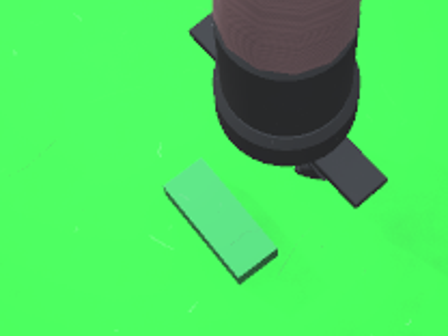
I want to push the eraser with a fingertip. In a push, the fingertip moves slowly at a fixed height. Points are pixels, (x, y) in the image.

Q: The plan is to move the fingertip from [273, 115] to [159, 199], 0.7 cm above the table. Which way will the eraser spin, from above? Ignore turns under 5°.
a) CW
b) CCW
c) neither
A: b
